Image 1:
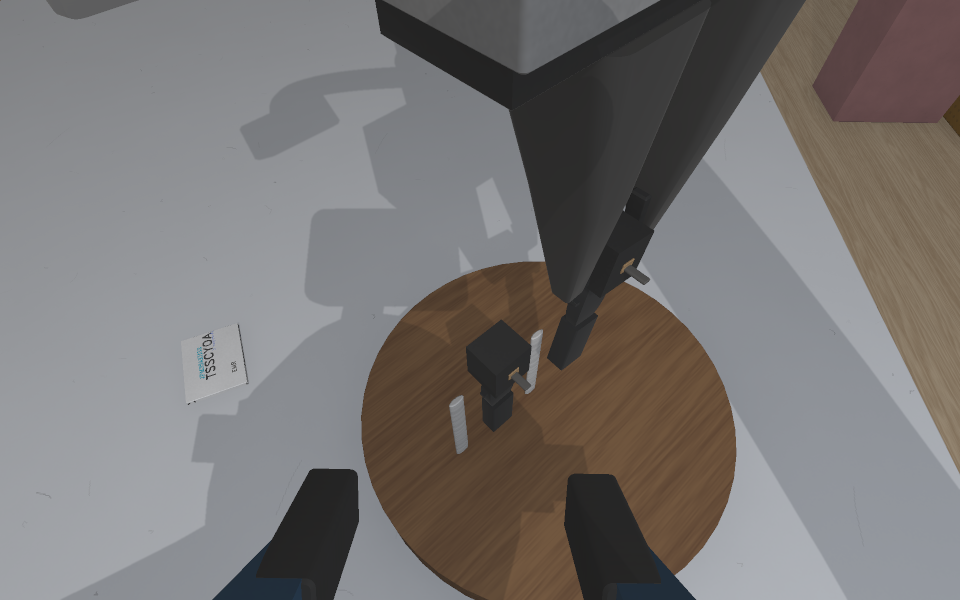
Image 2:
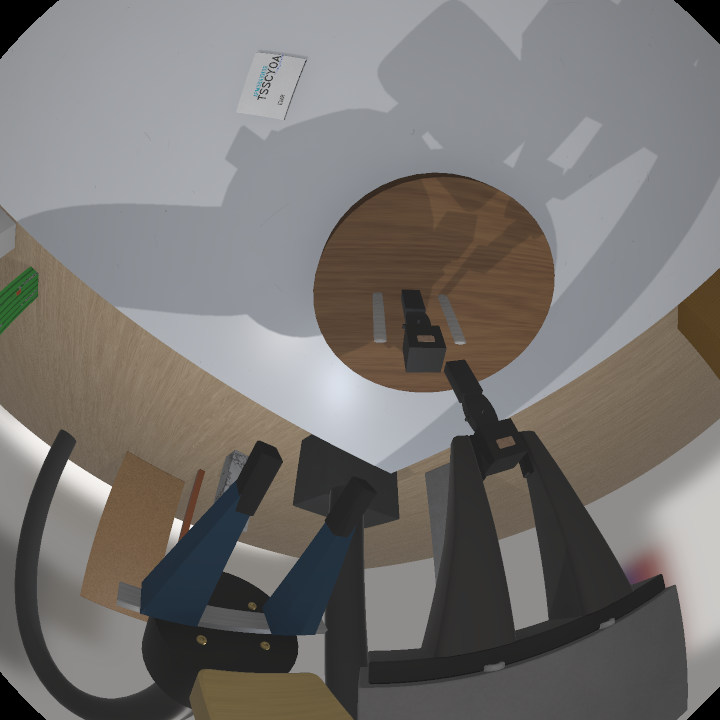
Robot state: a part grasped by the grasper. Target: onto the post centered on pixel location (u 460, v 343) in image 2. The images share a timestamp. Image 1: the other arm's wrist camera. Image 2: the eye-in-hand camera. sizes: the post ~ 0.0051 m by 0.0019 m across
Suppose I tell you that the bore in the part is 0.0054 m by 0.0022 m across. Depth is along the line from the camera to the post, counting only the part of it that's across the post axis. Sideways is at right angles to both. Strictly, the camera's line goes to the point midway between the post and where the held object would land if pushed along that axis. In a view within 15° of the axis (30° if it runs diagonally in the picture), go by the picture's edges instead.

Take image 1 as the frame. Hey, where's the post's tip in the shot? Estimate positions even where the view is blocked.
(537, 333)
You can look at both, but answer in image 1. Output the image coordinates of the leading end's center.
(563, 357)
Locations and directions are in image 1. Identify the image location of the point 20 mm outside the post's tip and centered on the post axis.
(542, 295)
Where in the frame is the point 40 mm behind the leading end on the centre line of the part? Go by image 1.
(603, 257)
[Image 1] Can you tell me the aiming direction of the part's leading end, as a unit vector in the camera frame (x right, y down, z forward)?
[-0.12, 0.68, 0.72]
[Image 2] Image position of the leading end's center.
(454, 365)
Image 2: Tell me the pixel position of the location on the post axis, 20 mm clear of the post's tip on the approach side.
(473, 377)
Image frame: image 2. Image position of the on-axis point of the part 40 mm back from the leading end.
(494, 442)
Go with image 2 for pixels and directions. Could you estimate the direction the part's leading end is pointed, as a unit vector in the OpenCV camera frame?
[-0.18, -0.68, 0.71]
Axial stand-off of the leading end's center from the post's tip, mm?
1 mm
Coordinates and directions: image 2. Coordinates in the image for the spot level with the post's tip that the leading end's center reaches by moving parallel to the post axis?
(453, 363)
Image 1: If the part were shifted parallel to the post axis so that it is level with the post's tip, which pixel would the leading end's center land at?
(563, 358)
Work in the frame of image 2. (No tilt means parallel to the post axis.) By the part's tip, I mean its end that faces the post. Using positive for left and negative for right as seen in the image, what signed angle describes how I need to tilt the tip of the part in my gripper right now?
-9°
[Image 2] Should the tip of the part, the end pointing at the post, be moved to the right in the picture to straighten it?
Yes
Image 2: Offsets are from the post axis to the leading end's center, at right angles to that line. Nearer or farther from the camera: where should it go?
nearer
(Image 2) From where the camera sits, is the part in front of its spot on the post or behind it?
behind
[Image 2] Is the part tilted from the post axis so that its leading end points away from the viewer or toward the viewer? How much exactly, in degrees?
Toward, 5 deg
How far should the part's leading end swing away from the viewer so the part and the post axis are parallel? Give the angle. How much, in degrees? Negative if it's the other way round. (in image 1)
8
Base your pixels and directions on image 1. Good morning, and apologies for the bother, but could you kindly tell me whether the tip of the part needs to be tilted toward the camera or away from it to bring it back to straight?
Away
